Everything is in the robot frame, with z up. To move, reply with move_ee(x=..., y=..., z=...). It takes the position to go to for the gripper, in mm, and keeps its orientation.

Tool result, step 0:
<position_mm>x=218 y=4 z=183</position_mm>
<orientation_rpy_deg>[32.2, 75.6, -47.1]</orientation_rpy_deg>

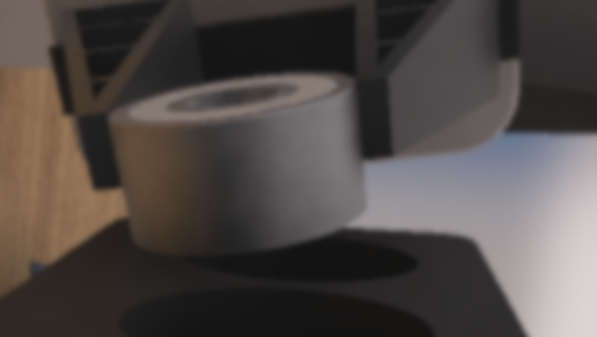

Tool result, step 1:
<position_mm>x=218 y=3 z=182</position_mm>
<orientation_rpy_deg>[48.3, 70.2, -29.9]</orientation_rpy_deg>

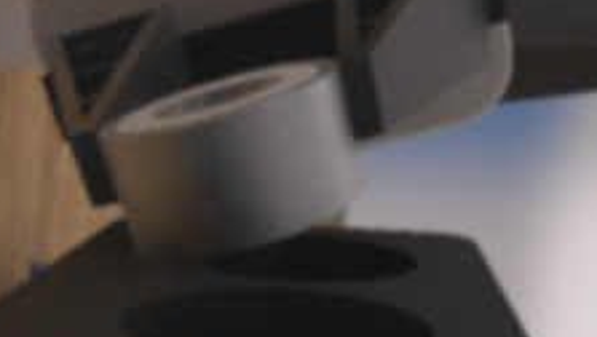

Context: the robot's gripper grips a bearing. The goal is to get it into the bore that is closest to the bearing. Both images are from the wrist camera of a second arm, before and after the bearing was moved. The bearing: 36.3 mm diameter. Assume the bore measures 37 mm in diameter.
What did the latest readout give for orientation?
[48.3, 70.2, -29.9]
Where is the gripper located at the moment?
x=218 y=3 z=182
